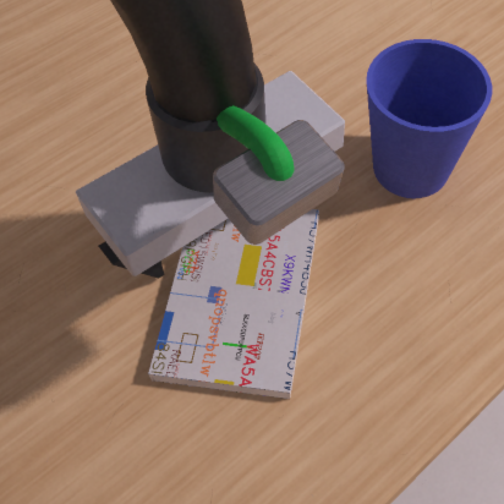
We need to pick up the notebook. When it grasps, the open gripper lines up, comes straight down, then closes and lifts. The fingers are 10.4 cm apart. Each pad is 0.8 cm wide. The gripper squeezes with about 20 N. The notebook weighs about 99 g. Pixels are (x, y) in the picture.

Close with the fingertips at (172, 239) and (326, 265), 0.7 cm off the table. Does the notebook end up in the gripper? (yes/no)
yes
